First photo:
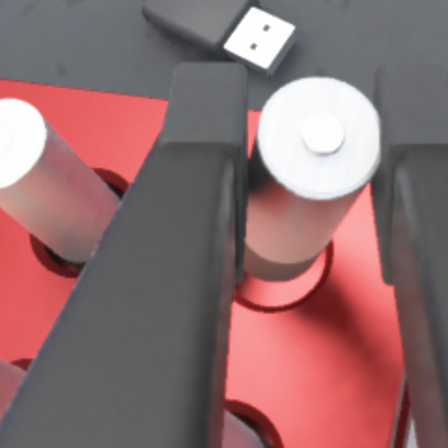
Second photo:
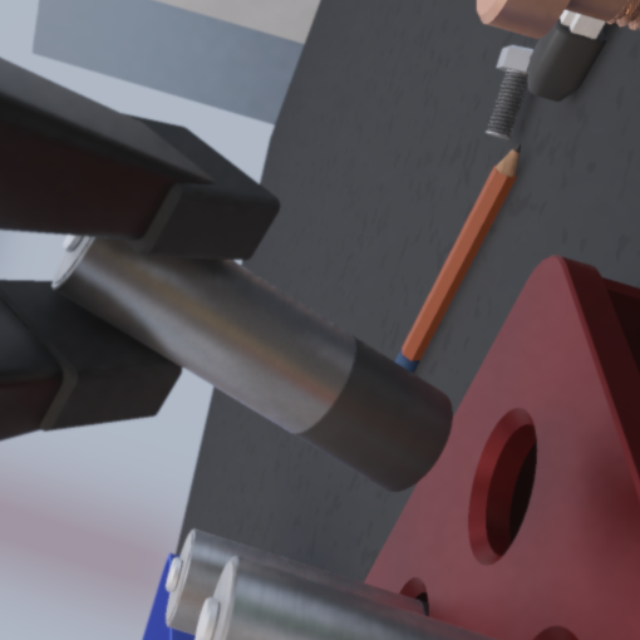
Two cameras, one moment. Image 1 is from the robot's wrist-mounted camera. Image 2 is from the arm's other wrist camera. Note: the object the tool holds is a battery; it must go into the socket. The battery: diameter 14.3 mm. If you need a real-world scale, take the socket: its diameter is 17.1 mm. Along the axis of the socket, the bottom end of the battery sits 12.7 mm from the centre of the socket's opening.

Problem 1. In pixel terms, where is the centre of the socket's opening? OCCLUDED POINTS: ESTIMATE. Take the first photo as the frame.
[272, 252]

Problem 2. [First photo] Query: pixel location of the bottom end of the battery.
[275, 237]

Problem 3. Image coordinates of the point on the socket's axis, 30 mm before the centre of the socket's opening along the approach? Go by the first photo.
[227, 184]

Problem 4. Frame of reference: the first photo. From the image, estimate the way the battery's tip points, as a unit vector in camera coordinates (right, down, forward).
[-0.11, 0.33, 0.94]

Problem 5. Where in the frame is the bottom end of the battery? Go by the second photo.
[416, 441]

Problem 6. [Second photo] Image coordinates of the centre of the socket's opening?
[500, 485]

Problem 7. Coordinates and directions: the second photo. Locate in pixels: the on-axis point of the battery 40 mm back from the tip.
[152, 279]

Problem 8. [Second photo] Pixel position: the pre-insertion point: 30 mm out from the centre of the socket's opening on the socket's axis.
[275, 415]

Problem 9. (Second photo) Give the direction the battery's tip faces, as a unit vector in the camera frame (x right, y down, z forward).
[0.84, 0.52, 0.16]

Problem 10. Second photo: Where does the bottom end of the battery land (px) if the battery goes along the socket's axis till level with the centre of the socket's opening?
[513, 472]

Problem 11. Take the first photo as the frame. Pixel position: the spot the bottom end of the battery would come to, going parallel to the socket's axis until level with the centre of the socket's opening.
[292, 262]

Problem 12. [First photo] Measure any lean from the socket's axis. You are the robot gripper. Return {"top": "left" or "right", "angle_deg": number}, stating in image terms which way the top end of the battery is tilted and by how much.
{"top": "right", "angle_deg": 18}

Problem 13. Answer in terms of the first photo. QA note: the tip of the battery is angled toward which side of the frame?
Left

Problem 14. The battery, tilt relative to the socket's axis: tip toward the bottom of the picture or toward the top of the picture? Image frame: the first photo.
Up

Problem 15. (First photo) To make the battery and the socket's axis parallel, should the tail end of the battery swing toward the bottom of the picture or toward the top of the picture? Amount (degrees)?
Up, 7°

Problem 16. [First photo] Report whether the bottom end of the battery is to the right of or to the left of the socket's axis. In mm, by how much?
Right, 3.2 mm

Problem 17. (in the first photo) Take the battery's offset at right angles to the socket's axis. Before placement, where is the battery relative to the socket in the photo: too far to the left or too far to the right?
It's too far to the right.

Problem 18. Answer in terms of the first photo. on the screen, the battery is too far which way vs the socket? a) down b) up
a

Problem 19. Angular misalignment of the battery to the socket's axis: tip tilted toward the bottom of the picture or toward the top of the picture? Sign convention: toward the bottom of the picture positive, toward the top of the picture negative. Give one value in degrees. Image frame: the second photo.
13

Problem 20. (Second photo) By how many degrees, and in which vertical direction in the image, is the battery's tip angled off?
13° down
